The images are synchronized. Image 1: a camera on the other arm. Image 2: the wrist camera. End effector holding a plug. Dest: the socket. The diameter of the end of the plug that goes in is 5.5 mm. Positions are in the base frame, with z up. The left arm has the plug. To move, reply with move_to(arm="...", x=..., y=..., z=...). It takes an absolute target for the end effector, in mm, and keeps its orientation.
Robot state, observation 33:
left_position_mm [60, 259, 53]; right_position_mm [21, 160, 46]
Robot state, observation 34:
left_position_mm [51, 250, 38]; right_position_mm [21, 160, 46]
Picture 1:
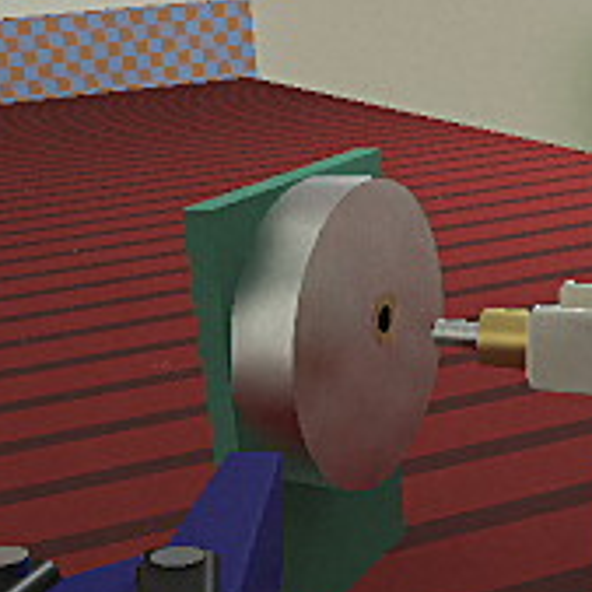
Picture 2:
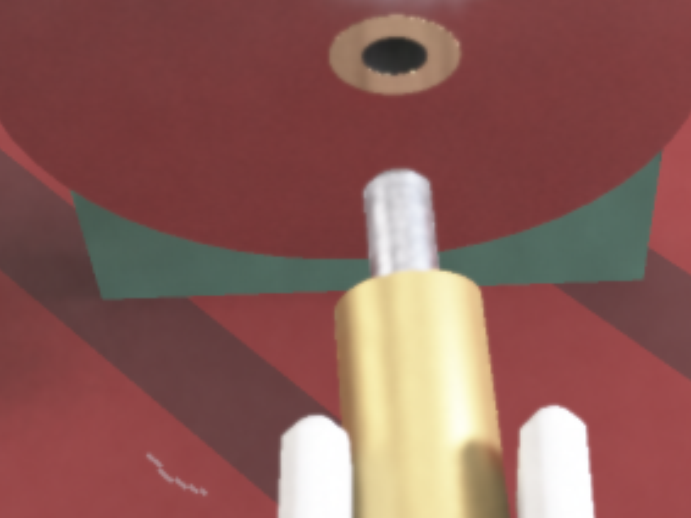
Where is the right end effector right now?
[21, 160, 46]
